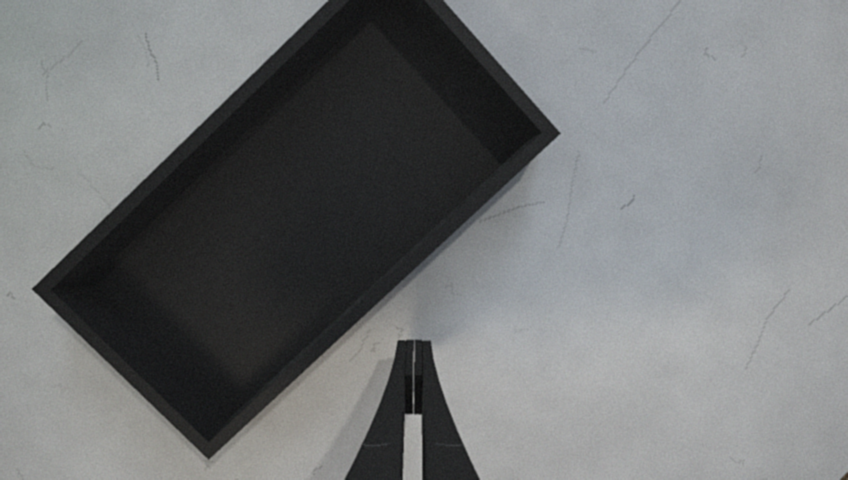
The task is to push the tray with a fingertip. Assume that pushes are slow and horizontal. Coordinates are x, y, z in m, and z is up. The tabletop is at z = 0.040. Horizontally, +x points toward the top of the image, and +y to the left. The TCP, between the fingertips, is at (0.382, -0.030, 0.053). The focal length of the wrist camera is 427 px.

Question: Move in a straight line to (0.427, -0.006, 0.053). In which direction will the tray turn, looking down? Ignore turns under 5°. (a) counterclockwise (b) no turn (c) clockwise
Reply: a
